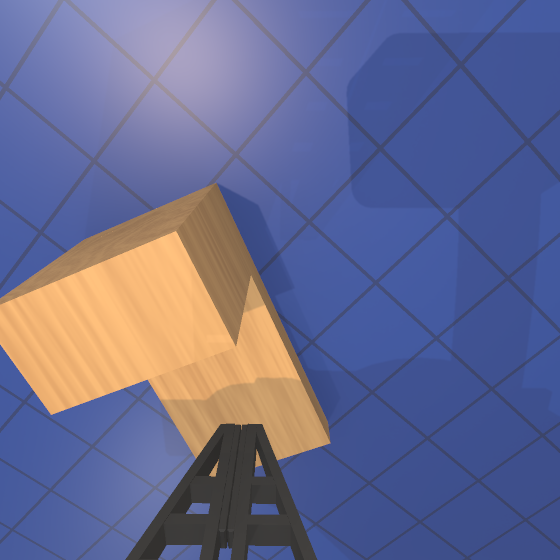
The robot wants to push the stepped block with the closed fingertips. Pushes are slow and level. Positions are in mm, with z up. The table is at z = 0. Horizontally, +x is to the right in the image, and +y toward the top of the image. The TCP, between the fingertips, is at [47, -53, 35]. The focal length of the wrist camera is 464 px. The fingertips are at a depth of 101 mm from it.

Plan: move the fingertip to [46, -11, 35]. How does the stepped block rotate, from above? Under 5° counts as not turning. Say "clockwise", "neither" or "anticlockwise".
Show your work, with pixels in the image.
The push goes from [241, 431] to [224, 249].
In the image, it goes mostly up.
The center of mass is at [179, 320]. Projected to the push's height, it's at [159, 362].
The push's line passes right of the center of mass.
Pushing up, right of the center of mass, turns it counterclockwise.
Answer: anticlockwise
